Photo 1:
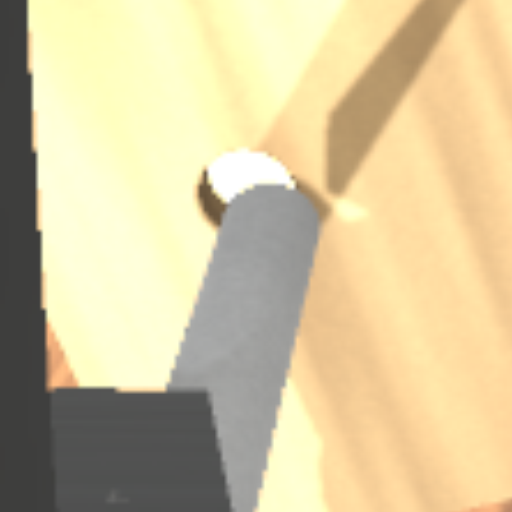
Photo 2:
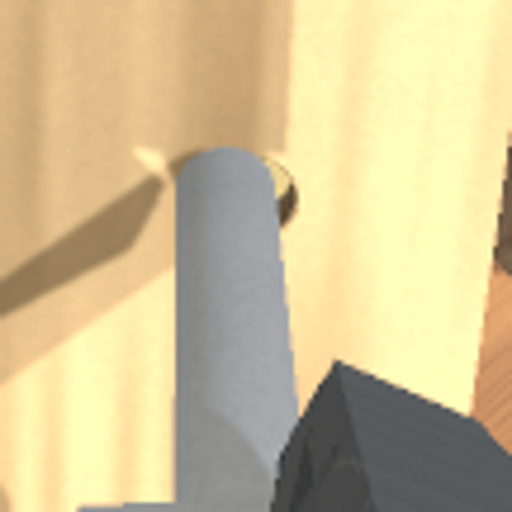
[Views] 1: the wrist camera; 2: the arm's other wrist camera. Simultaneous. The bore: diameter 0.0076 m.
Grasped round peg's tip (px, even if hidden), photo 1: (273, 220)
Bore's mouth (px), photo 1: (246, 197)
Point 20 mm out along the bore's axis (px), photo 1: (201, 334)
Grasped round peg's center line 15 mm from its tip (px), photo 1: (242, 329)
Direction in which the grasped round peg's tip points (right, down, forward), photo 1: [0.13, -0.42, 0.90]
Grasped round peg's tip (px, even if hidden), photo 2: (225, 186)
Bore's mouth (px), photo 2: (245, 201)
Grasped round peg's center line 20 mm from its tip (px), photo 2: (233, 340)
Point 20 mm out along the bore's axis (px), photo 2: (250, 364)
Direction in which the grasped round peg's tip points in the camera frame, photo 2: [-0.13, -0.41, 0.90]
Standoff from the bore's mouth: 0.0011 m
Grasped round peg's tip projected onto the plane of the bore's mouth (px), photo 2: (225, 178)
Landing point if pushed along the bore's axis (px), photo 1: (275, 213)

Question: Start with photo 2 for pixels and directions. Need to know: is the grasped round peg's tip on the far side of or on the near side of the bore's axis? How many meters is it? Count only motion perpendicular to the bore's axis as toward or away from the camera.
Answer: 0.0021 m to the near side

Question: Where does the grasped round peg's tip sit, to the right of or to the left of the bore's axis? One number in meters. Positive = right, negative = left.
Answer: -0.0015

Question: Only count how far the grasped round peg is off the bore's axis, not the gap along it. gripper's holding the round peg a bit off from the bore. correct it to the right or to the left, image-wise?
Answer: to the right
